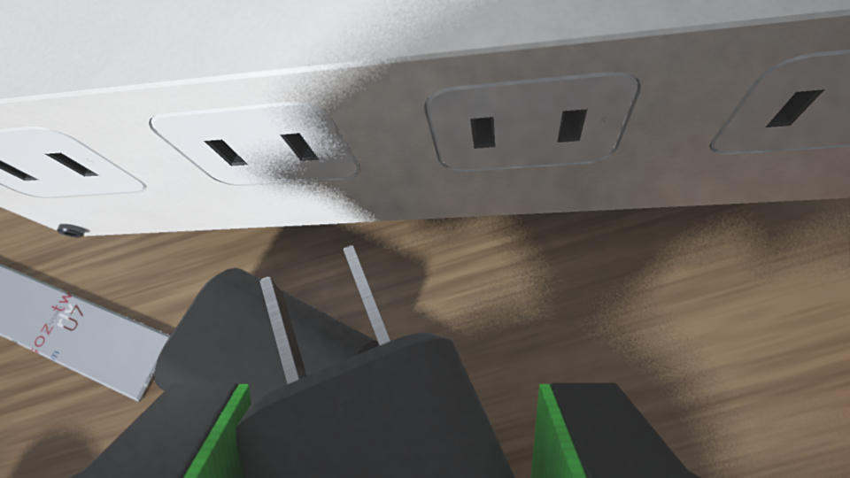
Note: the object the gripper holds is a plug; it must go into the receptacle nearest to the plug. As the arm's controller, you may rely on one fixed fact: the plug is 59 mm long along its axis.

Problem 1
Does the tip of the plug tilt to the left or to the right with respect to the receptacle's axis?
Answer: Left
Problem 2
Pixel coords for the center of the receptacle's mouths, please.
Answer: x=263, y=150
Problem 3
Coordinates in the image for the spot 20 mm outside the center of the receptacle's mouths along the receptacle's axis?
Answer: x=243, y=269
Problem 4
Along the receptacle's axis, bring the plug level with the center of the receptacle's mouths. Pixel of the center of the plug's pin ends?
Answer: x=323, y=162
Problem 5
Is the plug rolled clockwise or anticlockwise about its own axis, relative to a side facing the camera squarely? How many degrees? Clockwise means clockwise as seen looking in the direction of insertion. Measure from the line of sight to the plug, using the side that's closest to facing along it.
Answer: Anticlockwise, 6°
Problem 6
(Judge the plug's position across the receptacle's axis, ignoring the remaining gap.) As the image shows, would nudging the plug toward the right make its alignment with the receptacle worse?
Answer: Yes
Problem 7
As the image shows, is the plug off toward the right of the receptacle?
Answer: Yes
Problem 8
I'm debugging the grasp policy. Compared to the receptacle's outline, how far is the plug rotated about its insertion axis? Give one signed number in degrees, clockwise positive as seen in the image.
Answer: 9°
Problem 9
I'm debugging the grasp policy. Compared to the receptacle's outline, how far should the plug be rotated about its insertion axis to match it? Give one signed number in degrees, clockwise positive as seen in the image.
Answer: -9°
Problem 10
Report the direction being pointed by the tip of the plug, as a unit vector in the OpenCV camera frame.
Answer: [-0.39, -0.80, 0.46]
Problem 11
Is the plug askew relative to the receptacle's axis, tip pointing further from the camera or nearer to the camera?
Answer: Further
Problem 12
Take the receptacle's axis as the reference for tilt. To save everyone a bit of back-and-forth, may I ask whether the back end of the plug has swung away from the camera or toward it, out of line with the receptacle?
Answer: Toward
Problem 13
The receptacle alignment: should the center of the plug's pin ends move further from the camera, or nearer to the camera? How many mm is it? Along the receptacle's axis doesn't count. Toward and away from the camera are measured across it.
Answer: Nearer, 0.4 mm
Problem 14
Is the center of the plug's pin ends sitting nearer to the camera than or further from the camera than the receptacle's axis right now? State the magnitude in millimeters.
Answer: Further, 0.4 mm
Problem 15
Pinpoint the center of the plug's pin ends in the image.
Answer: x=311, y=269
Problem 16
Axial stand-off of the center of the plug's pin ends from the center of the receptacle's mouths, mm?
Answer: 18.8 mm
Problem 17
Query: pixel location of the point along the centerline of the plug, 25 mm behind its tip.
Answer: x=365, y=431
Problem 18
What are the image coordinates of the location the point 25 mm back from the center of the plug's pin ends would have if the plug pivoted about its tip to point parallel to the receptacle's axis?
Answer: x=292, y=449
